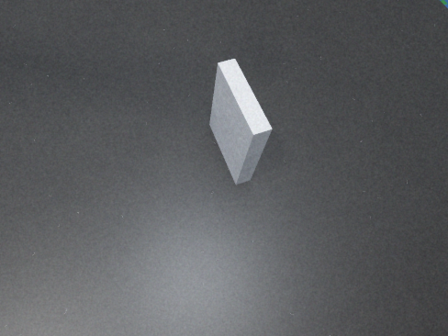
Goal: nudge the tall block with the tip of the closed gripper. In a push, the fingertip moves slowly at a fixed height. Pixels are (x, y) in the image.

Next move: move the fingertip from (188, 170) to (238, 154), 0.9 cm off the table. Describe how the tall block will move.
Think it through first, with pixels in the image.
In the image, it goes mostly right.
The center of mass is at (235, 126). Projected to the push's height, it's at (230, 146).
The push's line passes below the center of mass.
Pushing right, below the center of mass, turns it counterclockwise.
Answer: It slides, and turns counterclockwise by about 25° (seen from above).
